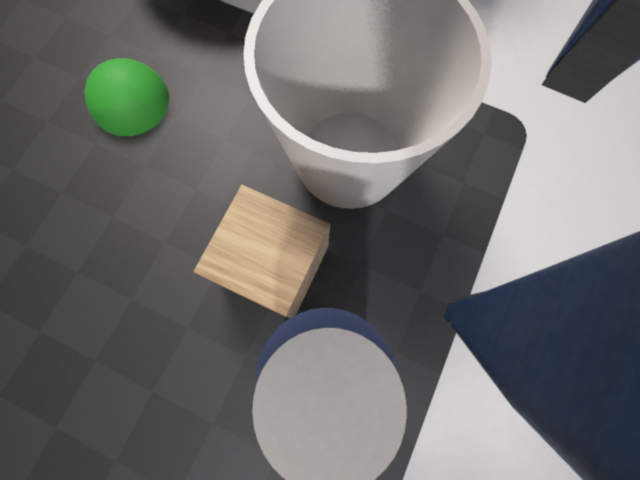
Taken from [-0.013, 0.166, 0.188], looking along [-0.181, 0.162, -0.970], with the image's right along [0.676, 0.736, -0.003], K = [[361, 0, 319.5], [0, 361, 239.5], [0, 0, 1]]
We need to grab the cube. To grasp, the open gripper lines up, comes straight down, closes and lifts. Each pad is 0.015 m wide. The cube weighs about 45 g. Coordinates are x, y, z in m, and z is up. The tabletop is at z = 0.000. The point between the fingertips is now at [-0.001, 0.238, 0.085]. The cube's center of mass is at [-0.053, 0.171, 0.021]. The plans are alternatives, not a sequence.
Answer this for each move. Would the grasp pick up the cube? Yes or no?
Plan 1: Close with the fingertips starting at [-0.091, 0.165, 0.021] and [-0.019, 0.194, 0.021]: Yes
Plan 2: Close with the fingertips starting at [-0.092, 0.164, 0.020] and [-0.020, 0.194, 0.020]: Yes
